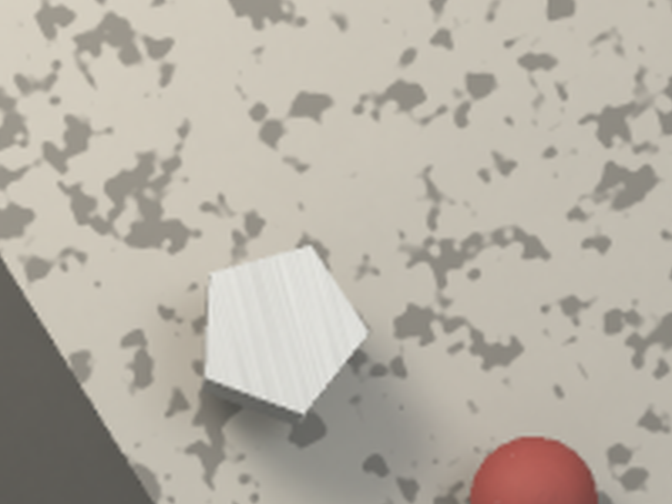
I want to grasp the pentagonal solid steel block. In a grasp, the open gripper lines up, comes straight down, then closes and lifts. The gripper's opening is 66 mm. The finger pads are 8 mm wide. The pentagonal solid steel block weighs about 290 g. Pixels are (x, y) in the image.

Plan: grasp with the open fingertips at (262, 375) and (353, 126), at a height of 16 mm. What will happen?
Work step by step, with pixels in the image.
Way in: a finger hits the pentagonal solid steel block at (246, 364).
Answer: A finger hits the pentagonal solid steel block on the way in.
